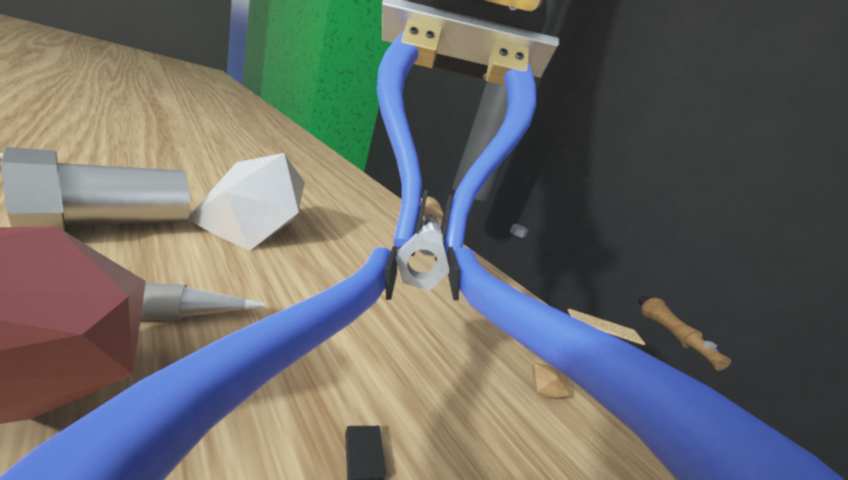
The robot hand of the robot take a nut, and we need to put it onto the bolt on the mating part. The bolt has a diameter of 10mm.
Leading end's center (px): (422, 258)
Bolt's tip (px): (430, 243)
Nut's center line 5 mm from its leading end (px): (422, 261)

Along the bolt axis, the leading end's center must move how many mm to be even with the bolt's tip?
Can't tell exactly when looking along the axis: about 0 to 6 mm. A side view would help.
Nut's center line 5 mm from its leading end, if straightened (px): (422, 262)
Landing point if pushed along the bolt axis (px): (422, 258)
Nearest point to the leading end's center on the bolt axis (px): (430, 243)

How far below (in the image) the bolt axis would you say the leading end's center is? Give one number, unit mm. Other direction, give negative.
5.4

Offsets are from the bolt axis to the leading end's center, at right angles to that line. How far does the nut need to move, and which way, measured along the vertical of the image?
5.4 mm toward the top

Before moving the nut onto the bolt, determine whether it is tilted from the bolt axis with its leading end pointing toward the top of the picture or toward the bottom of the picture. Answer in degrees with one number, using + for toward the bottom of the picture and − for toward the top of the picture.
2

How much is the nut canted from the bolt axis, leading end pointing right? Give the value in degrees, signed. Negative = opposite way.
-1
